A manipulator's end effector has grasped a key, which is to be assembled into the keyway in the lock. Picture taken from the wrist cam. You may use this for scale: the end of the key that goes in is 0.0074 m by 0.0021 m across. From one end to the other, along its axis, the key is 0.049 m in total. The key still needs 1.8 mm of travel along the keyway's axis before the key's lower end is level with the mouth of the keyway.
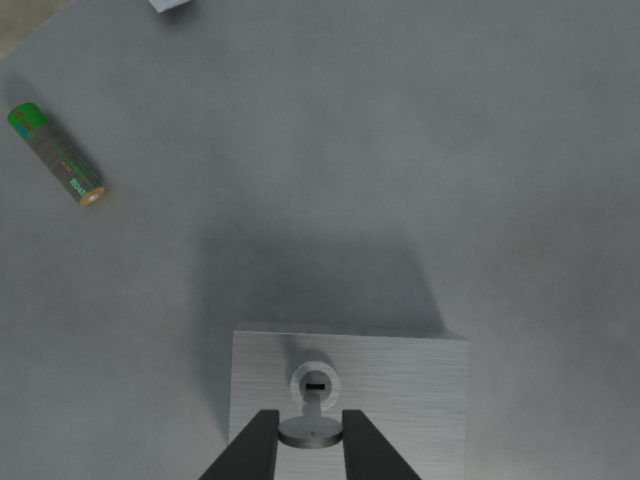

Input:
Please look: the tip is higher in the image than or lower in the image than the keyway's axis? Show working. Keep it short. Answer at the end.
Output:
Tip at (310, 395), keyway at (315, 386)
Gap along the axis ≈ 1.8 mm
Pushed straight in, it lands at (310, 394)
Its miss has a component of 7.5 px down in the image
Scale that way ≈ 2.49 px/mm
Offset = 7.5 / 2.49 = 3.0 mm
Final answer: Lower
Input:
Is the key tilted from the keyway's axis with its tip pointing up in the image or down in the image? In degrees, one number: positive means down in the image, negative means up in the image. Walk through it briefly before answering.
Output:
Tip at (310, 395)
30 mm back along its center line: (310, 421)
If it were straight, that would be at (313, 419)
The difference has a component of 2.8 px down in the image
At about 2.95 px/mm, that's 2.8 / 2.95 = 0.9 mm
Its rear end leans asin(0.9 / 30) = 2° that way, so its tip points up in the image
Final answer: -2
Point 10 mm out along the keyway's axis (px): (316, 393)
